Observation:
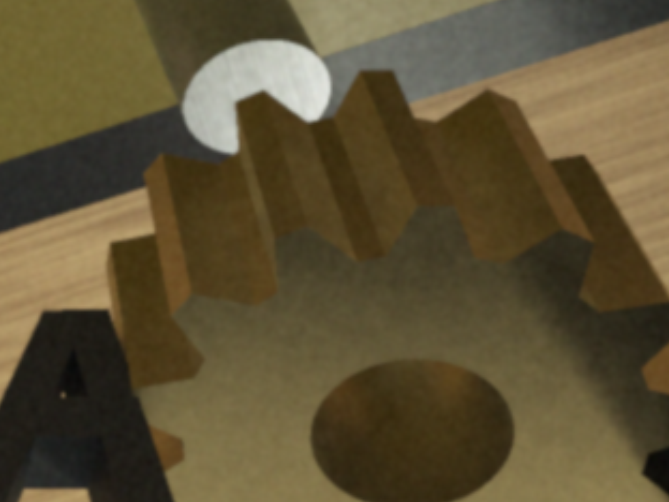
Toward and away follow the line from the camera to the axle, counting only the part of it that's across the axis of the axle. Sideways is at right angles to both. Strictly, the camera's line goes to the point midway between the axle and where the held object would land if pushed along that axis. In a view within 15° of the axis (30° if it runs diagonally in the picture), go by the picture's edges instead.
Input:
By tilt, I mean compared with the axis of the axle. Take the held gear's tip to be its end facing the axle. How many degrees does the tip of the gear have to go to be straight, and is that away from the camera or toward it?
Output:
10.5°, toward the camera

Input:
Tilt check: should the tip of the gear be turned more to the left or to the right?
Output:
left

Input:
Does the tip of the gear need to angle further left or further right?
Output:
Further left

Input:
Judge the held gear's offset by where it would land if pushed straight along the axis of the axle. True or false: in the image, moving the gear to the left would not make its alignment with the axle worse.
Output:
True
